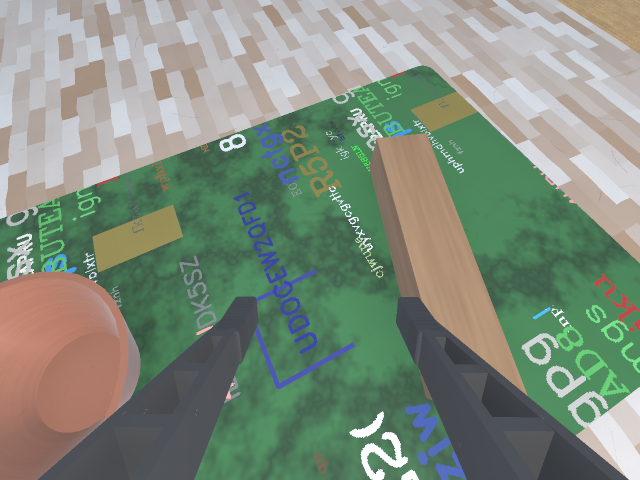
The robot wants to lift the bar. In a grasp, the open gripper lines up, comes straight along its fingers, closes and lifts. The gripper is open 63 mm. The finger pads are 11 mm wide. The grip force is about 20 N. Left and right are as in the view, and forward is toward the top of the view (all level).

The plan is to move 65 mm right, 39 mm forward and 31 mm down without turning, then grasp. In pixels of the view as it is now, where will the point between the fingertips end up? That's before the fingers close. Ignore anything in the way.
(429, 252)

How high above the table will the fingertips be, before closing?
20 mm

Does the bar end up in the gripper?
Yes

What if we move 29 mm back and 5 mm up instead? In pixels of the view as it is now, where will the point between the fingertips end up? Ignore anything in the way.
(328, 385)

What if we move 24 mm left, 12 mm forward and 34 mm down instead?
(286, 297)
